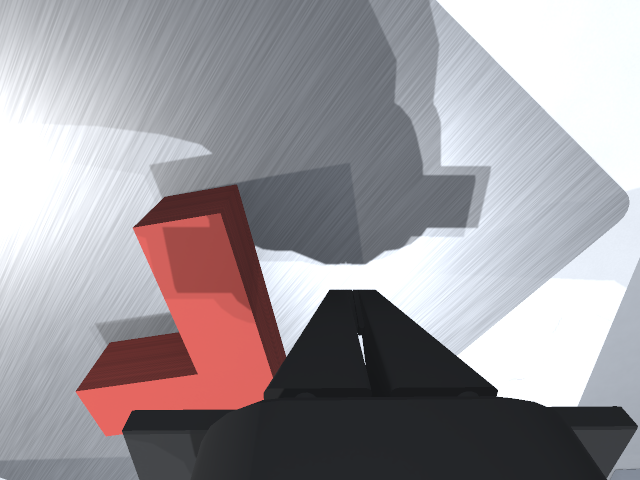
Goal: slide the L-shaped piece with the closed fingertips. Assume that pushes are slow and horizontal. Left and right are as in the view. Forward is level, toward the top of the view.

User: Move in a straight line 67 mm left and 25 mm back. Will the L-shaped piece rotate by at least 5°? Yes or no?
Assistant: No

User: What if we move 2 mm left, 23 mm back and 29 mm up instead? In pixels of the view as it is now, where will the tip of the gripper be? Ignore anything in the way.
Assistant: (352, 395)
